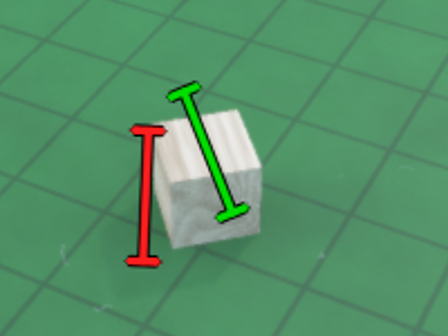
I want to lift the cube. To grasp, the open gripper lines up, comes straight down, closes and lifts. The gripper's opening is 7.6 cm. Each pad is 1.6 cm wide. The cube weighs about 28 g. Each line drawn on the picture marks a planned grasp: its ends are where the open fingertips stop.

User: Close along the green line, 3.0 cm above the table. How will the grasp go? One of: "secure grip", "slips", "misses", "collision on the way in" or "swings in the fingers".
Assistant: secure grip
